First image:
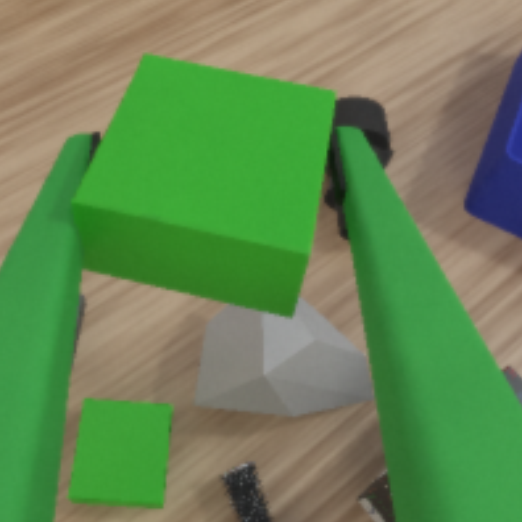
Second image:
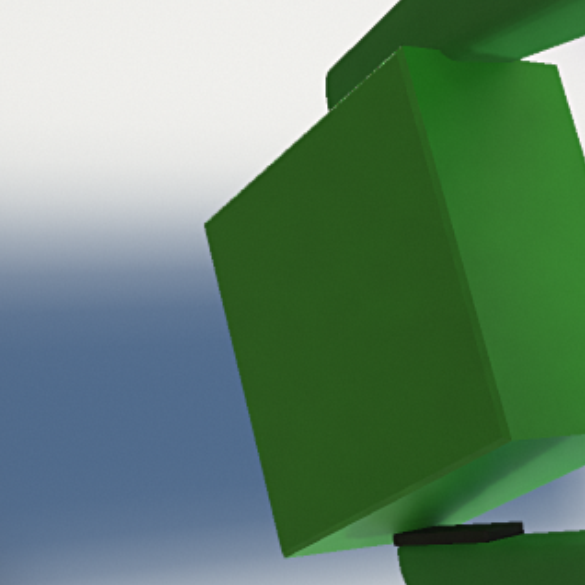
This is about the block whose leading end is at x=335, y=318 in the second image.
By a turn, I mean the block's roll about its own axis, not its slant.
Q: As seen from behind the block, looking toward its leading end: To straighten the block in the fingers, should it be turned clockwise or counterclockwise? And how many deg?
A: counterclockwise, 14.4 degrees
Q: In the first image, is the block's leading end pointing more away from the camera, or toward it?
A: away
